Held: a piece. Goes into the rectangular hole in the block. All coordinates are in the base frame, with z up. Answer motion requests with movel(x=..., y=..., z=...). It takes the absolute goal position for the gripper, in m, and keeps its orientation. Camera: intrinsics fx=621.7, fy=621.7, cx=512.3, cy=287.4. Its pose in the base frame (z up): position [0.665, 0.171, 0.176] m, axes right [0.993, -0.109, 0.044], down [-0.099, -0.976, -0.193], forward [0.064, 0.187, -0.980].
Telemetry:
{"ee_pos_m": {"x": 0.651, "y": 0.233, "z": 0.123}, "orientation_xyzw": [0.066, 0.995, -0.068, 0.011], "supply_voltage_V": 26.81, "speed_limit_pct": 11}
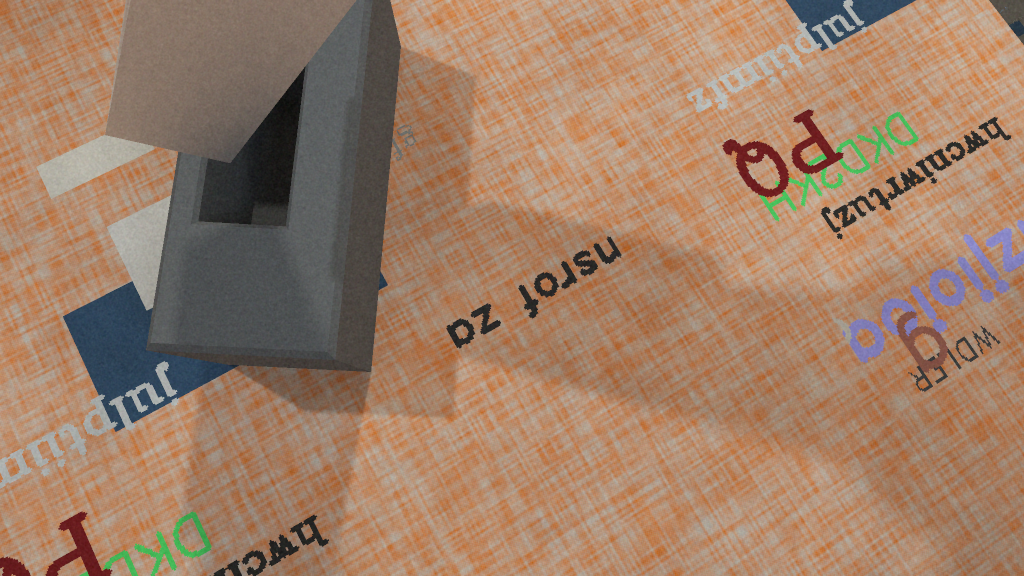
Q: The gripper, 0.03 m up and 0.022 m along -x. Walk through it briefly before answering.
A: Now at {"x": 0.651, "y": 0.233, "z": 0.123}
Move by {"x": -0.022, "y": 0.000, "z": 0.030}
x: 0.651 - 0.022 = 0.629
y: 0.233 + 0.000 = 0.233
z: 0.123 + 0.030 = 0.153
Final answer: movel(x=0.629, y=0.233, z=0.153)
